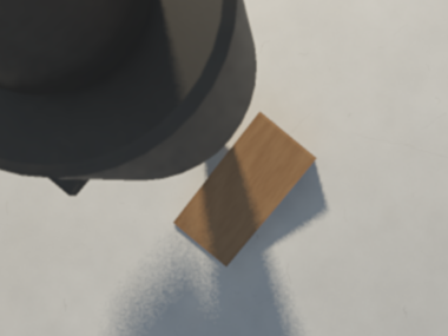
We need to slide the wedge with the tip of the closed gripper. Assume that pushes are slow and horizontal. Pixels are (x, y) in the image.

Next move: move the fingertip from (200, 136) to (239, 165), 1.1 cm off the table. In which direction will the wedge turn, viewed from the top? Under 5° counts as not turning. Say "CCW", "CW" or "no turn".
no turn
